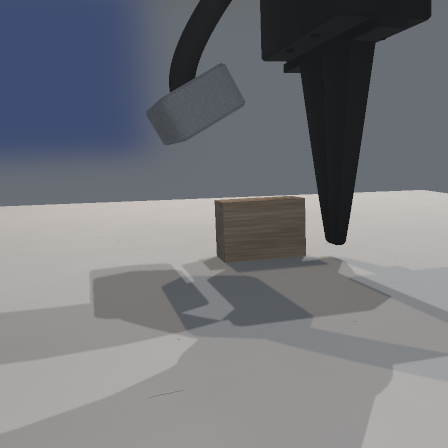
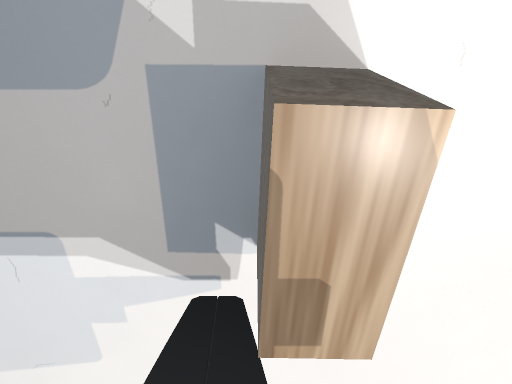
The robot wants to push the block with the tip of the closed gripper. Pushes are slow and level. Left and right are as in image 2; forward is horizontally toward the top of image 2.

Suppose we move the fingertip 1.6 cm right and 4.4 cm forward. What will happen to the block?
It slides along with almost no turn.
